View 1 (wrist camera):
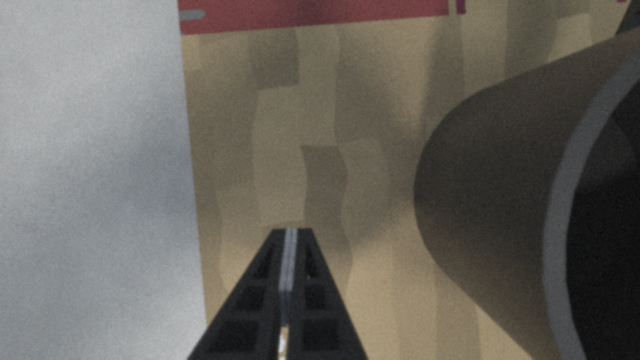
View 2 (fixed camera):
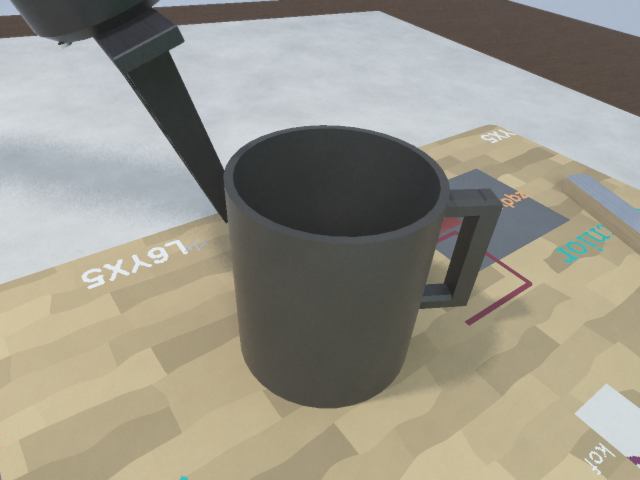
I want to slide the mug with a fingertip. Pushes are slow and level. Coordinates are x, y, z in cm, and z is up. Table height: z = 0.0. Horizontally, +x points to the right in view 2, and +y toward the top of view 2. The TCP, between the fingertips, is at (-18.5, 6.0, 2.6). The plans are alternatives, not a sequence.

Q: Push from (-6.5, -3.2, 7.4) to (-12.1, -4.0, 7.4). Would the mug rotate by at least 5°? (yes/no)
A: yes

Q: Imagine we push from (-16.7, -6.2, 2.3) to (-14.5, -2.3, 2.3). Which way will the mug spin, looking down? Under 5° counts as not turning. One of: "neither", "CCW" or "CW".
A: CW

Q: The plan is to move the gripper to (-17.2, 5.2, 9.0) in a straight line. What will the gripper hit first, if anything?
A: Nothing

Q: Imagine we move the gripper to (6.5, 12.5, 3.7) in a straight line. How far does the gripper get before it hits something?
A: All the way
